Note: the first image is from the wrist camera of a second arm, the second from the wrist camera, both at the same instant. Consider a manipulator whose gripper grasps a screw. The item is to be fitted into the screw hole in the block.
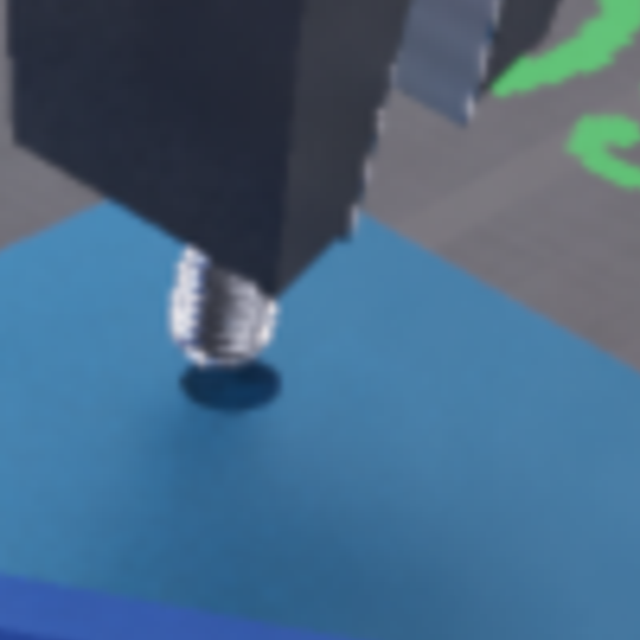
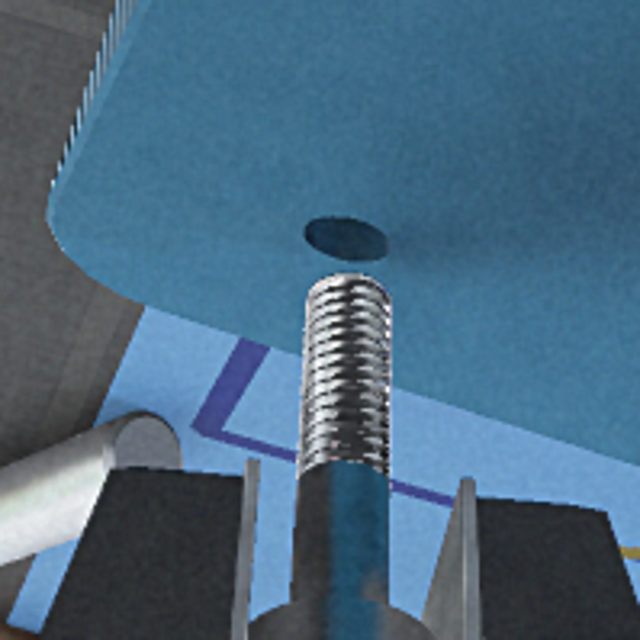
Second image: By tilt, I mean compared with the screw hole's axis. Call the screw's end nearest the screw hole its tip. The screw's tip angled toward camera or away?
away
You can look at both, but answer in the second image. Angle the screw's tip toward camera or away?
toward
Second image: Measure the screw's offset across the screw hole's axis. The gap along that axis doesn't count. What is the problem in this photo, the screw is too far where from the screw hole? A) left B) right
B
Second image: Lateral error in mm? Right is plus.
0.6 mm
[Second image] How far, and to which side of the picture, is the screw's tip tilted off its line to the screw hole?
8° to the left
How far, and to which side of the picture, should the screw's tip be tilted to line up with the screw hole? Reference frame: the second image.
8° to the right
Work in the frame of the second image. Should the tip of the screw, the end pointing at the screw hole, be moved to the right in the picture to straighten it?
Yes
